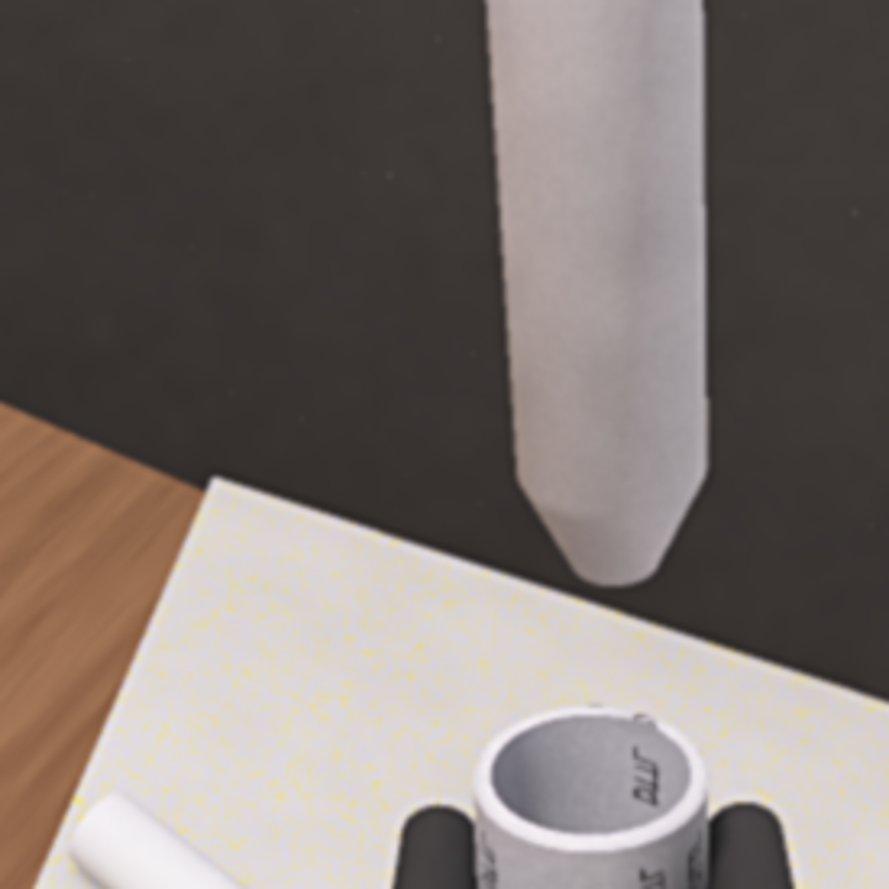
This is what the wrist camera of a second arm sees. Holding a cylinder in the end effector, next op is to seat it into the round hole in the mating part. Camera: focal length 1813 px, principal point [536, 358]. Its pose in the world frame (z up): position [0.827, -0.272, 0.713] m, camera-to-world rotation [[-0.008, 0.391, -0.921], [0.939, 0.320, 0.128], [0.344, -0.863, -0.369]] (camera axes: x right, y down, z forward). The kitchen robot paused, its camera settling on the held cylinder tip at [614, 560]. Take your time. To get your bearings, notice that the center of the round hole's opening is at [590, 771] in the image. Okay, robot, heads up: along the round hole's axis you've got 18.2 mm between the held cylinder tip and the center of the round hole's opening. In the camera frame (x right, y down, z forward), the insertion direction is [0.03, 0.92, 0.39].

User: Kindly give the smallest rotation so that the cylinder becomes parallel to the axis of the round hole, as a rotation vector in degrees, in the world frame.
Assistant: [-1, -4, -2]
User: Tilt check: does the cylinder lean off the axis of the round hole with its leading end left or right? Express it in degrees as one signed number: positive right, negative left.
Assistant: +1
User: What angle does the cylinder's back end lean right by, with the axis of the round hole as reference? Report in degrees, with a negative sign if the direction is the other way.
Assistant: -1
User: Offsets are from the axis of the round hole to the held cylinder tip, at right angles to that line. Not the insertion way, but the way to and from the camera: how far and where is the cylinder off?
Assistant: 9.4 mm too far from the camera
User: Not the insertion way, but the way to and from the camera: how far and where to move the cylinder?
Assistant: 9.4 mm closer to the camera
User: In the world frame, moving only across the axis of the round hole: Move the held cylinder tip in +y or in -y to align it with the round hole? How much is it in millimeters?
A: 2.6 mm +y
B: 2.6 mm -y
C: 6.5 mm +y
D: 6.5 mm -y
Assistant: B
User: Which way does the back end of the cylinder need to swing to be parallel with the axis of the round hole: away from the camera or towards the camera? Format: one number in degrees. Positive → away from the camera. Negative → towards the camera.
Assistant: +5
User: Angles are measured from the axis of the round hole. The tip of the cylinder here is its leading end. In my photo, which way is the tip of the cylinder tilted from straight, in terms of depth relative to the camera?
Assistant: Away from the camera
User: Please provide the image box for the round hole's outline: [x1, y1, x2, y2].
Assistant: [489, 714, 691, 835]
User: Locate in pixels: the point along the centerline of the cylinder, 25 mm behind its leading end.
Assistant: [606, 334]
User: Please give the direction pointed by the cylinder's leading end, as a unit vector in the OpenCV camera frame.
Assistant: [0.05, 0.89, 0.46]
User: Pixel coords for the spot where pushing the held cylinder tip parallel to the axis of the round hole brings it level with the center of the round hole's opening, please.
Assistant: [616, 716]
